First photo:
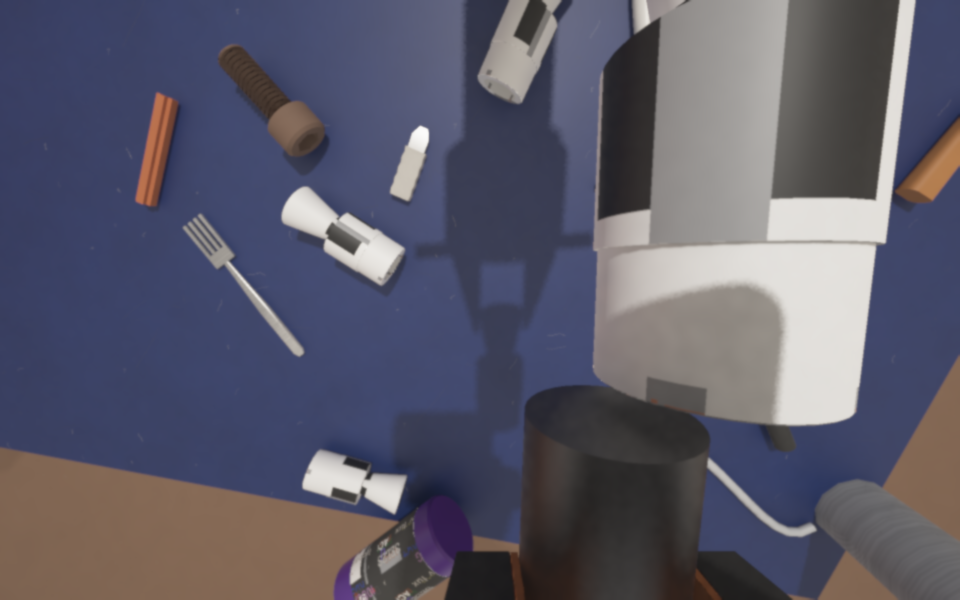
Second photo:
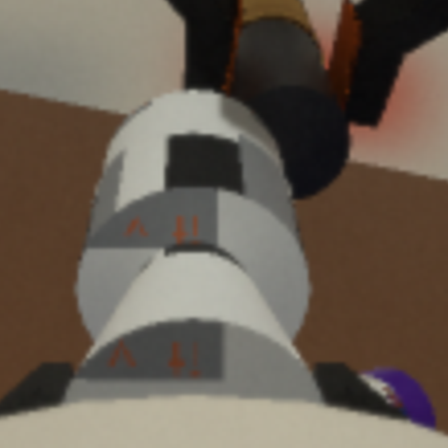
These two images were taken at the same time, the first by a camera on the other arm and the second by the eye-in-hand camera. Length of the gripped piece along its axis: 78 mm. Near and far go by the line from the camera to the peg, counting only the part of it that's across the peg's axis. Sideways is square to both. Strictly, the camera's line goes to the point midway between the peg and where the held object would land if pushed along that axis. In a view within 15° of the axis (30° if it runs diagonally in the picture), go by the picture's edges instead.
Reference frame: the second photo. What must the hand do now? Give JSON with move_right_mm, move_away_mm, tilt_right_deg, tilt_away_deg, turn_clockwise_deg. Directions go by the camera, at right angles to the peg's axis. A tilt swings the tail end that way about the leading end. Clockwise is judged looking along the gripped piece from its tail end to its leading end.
{"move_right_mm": 17.9, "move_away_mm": -2.9, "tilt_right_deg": 0, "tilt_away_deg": -2, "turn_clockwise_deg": 0}
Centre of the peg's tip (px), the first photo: (609, 415)
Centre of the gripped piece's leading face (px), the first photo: (703, 380)
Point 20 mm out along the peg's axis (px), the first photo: (620, 263)
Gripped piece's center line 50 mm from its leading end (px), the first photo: (729, 25)
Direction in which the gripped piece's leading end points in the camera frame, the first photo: [0.00, 0.99, 0.11]
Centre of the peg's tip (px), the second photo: (289, 144)
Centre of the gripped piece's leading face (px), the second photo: (193, 173)
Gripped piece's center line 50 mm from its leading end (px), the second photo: (193, 310)
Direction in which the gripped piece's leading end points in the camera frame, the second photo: [0.00, -0.34, 0.94]
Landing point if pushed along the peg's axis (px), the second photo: (193, 168)
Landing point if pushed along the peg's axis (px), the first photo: (701, 396)

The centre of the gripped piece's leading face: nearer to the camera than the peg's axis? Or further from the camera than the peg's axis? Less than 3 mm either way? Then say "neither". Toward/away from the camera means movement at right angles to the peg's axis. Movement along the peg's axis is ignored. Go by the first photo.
Further

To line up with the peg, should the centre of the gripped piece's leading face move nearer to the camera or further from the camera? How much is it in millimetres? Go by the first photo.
Nearer, 14 mm
